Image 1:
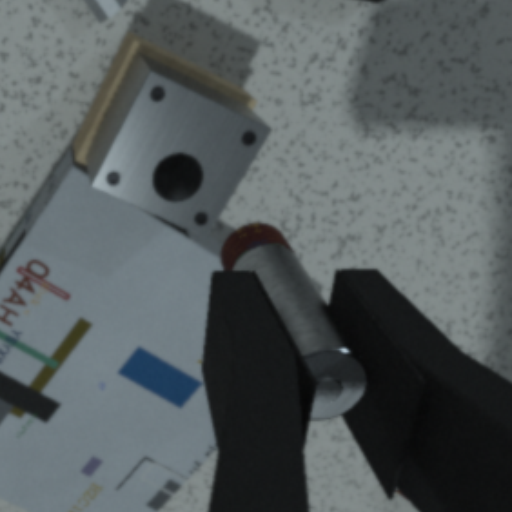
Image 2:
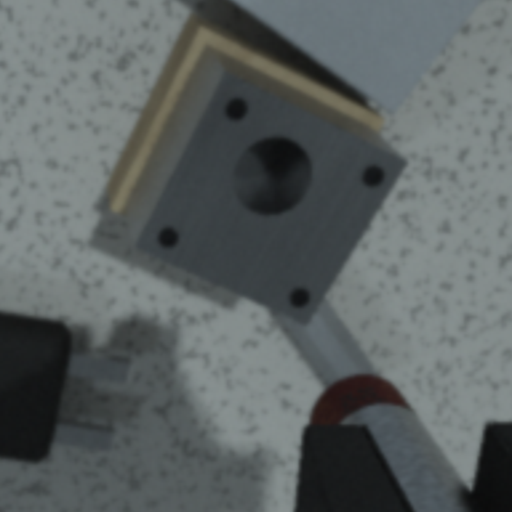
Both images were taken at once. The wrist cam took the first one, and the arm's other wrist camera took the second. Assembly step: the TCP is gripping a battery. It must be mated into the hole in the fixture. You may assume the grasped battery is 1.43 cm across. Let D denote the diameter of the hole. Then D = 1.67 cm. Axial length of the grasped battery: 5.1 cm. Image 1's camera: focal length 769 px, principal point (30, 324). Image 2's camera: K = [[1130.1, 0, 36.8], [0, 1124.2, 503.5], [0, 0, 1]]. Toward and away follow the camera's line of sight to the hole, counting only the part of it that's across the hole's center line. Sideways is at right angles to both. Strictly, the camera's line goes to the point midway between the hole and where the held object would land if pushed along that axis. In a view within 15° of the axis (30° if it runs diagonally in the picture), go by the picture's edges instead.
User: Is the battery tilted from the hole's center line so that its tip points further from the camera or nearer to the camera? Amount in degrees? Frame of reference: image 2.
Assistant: Hard to tell from this view: somewhere between 18 degrees nearer and 10 degrees further. I'd look again from closer, or from another side.
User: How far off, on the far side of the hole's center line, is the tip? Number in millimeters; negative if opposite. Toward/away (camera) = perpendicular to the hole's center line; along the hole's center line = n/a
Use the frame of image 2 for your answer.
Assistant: 9.2
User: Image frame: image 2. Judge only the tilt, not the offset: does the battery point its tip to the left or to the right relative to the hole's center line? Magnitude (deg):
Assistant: Can't tell exactly from this view: somewhere between 24 degrees left and 4 degrees right. A closer look or another angle would help.
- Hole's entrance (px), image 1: (177, 177)
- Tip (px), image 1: (253, 252)
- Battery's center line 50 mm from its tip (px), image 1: (324, 387)
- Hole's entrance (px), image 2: (272, 176)
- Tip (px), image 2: (356, 417)
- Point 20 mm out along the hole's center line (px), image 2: (289, 203)
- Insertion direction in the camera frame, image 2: [0.01, -0.52, 0.86]
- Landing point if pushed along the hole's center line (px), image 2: (260, 231)
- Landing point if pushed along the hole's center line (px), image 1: (185, 141)
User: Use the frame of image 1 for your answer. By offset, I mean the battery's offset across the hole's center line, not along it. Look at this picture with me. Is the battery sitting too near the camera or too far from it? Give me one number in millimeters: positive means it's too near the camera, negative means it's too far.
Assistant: +9.3 mm
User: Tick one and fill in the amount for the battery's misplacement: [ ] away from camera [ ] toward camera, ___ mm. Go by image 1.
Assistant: Toward camera, 9.3 mm
